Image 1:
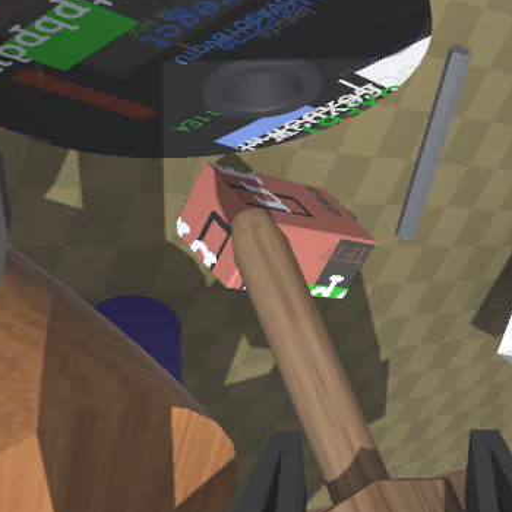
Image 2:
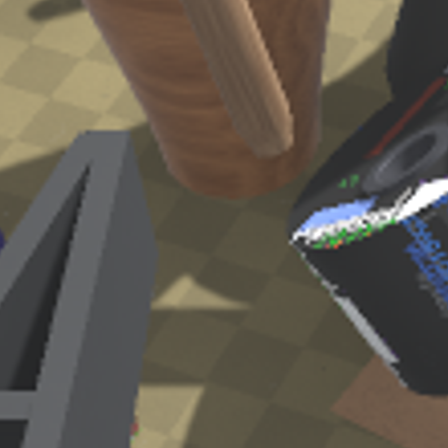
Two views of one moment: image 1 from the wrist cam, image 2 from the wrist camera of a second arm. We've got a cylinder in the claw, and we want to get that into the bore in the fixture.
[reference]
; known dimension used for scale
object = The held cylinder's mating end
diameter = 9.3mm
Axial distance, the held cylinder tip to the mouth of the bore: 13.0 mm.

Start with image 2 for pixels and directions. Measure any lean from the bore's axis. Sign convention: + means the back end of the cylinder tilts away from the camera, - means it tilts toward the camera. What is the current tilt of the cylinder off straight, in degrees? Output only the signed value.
-15.7
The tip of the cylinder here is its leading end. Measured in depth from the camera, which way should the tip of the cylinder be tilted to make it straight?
Toward the camera
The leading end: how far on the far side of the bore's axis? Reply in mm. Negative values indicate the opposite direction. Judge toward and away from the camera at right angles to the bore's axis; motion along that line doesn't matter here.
+6.4
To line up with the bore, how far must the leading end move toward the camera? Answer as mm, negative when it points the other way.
+6.4
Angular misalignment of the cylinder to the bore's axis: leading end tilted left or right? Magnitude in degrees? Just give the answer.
left, 14.0 degrees
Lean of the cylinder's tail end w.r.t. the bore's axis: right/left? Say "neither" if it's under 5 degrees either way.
right
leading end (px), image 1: [249, 221]
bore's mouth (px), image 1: [262, 93]
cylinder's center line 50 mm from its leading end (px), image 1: [364, 497]
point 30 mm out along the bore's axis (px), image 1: [290, 299]
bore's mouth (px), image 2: [406, 157]
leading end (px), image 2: [273, 146]
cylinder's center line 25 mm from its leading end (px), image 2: [218, 12]
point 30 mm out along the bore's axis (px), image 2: [294, 7]
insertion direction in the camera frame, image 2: [0.57, 0.75, 0.33]
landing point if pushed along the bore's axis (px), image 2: [321, 207]
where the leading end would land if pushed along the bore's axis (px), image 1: [238, 141]
